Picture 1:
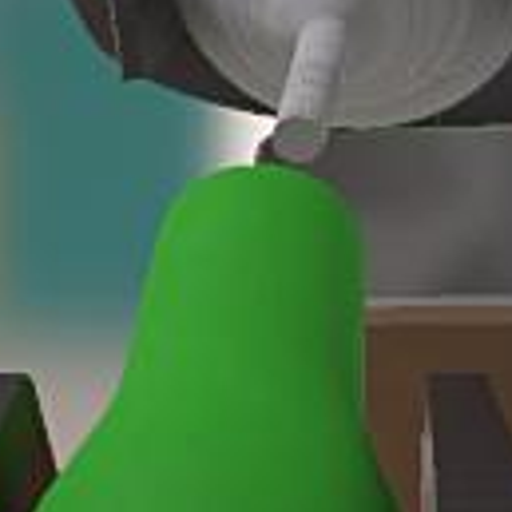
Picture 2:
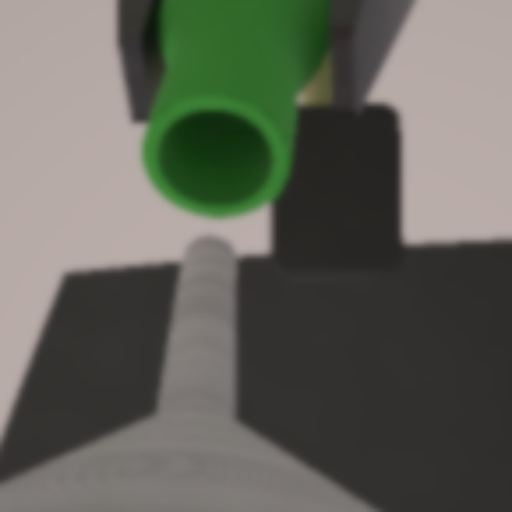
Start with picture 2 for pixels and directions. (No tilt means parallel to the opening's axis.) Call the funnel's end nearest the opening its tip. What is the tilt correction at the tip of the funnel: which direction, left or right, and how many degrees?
Right, 3°
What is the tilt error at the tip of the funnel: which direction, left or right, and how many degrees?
Left, 3°
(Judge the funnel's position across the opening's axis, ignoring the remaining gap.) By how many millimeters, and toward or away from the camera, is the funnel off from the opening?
1.0 mm toward the camera.
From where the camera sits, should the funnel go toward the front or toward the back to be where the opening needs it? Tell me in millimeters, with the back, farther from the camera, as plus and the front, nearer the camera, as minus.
+1.0 mm
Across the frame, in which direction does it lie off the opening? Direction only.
right
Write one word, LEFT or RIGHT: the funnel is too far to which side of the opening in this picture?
RIGHT
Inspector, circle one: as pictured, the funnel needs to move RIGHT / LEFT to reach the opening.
Left
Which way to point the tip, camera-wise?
Toward the camera.
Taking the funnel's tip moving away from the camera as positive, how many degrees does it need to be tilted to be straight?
-4°
